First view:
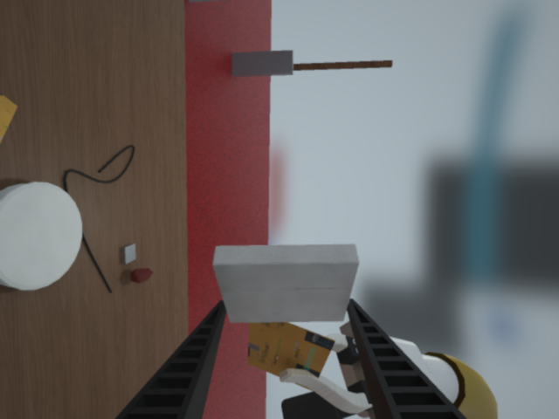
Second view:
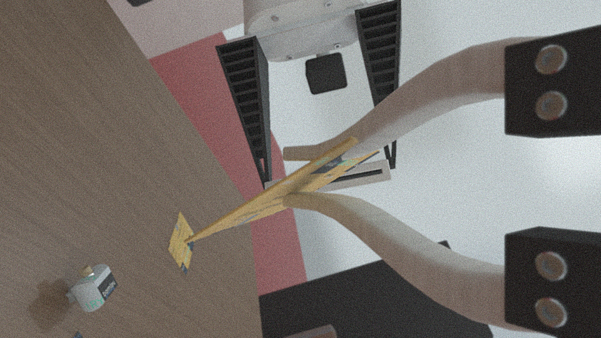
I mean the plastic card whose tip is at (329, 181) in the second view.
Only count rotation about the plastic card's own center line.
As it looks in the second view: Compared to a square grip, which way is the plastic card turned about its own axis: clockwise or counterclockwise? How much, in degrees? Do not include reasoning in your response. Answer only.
Counterclockwise, 31°
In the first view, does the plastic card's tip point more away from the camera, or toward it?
Toward
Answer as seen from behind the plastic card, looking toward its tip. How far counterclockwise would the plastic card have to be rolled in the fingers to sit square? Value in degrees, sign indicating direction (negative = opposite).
-31
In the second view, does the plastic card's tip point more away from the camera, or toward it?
Away
